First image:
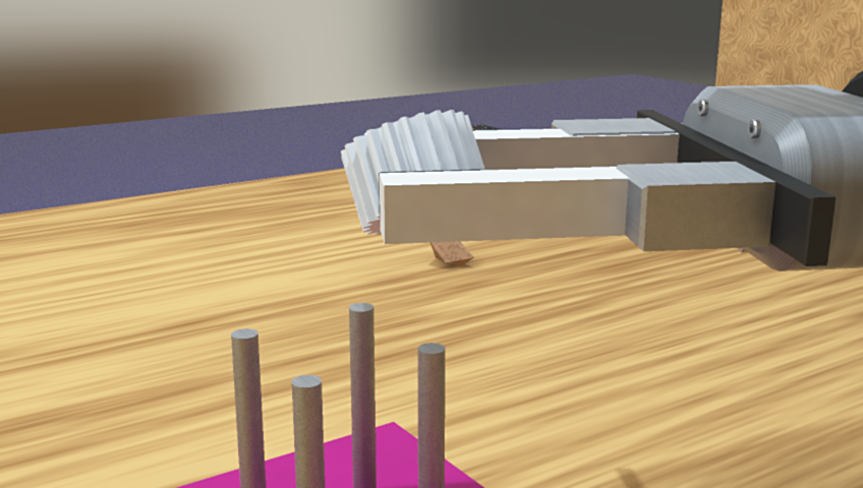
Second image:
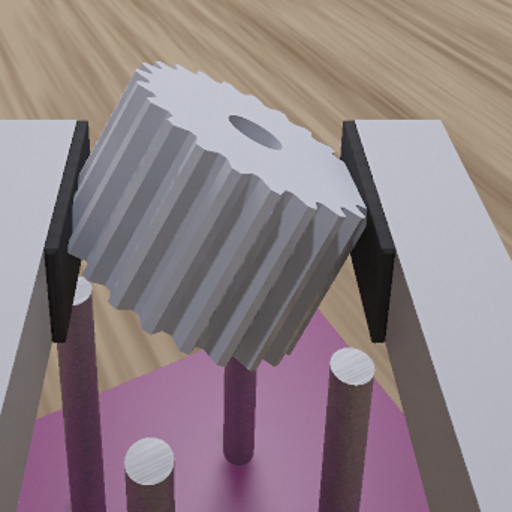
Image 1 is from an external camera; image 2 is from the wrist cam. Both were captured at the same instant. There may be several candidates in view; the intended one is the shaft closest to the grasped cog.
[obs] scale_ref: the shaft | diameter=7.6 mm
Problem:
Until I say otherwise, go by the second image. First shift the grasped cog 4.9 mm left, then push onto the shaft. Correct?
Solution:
No. Tilt the grasped cog's rear end 29.1° left and 12.8° to the near side, pivoting on its leading end. Then make that move, and guide it straight on.
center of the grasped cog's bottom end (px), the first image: (427, 212)
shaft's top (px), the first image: (431, 348)
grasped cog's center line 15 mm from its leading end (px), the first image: (411, 160)
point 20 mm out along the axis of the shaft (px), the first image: (431, 278)
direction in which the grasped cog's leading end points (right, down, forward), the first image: [0.28, 0.94, -0.17]
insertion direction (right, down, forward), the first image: [0.00, 0.96, 0.29]
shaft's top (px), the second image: (149, 460)
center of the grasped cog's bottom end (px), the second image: (179, 267)
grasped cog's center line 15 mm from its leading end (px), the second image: (231, 174)
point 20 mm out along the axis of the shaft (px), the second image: (146, 363)
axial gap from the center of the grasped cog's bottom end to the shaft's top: 37.0 mm
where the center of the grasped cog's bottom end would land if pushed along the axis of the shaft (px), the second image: (181, 457)
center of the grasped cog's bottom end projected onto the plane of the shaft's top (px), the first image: (427, 341)
